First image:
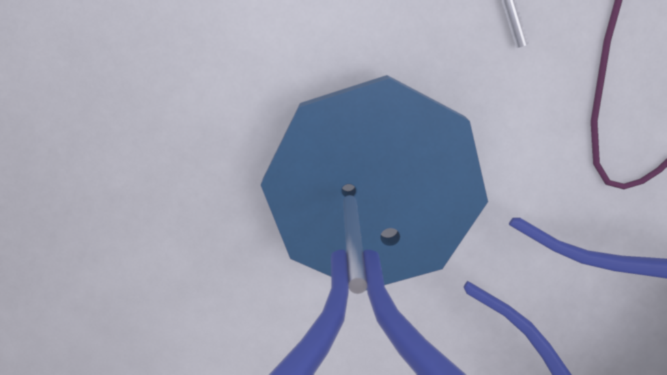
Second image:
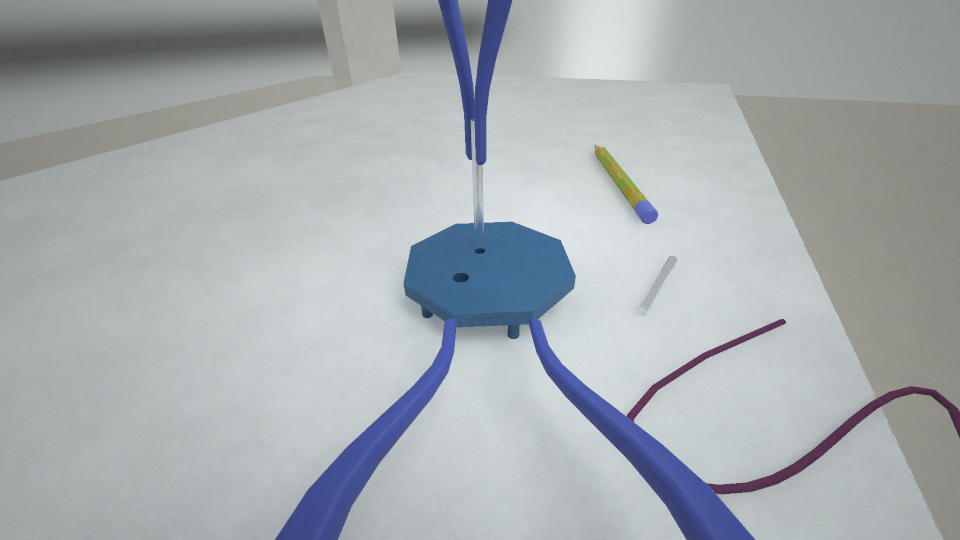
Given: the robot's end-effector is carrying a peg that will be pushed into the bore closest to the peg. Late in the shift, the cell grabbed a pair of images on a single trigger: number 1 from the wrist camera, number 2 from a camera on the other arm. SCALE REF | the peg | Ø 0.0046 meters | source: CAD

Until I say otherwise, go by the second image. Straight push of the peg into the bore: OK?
Yes. It's lined up and straight, so slide it straight in.
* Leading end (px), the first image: (349, 201)
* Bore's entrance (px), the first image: (348, 191)
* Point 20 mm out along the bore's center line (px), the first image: (351, 215)
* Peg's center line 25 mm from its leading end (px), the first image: (353, 235)
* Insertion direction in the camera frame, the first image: [-0.01, -0.37, 0.93]
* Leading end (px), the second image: (479, 234)
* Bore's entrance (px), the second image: (479, 250)
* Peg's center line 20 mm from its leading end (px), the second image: (478, 194)
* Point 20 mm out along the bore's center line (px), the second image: (478, 213)
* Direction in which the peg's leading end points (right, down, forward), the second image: [0.03, 0.82, 0.57]
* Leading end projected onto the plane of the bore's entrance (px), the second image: (479, 250)
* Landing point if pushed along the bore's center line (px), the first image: (348, 191)
